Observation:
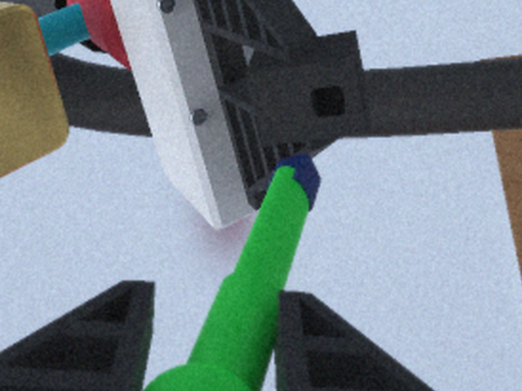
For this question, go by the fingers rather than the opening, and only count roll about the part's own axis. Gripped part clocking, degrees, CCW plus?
+30°
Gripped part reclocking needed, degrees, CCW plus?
-30°
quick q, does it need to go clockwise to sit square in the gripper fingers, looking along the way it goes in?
yes
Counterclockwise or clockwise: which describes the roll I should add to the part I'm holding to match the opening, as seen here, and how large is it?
Clockwise, 13°.
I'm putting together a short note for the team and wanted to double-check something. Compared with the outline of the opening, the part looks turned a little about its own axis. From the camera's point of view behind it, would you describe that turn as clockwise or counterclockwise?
Counterclockwise
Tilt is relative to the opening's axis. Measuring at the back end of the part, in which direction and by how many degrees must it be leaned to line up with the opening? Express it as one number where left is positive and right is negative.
-6°
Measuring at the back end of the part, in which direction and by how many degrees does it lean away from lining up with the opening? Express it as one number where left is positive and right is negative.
+6°
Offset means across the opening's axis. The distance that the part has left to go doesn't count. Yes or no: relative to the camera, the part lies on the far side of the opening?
Yes
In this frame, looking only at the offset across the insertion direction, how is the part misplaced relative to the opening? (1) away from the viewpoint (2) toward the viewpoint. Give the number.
1
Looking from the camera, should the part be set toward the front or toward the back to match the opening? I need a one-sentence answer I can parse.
It should be set toward the front.
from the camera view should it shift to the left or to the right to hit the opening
to the right
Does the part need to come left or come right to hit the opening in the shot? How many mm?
Right, 3.7 mm
